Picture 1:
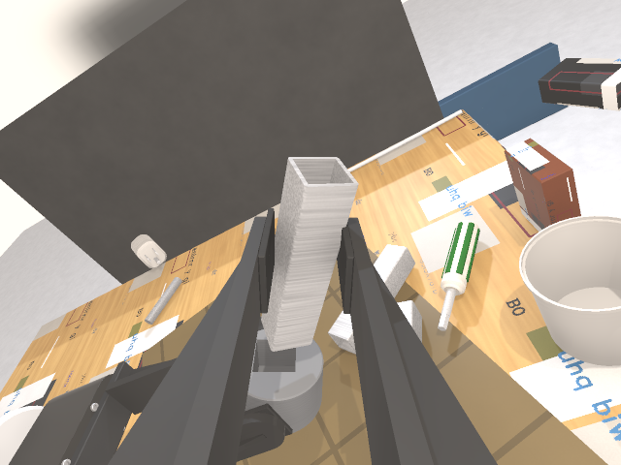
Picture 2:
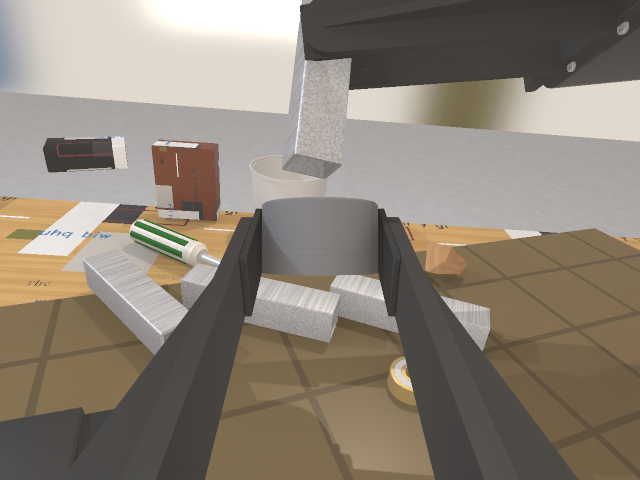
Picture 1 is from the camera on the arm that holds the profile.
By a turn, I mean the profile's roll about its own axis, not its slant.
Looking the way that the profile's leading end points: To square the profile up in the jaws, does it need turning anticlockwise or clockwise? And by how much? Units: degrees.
19.6° clockwise
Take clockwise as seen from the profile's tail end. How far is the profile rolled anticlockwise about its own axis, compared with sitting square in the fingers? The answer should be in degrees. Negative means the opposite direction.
19.6
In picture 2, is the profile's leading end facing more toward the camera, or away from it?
toward
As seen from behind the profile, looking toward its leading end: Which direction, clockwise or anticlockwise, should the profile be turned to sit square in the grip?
clockwise
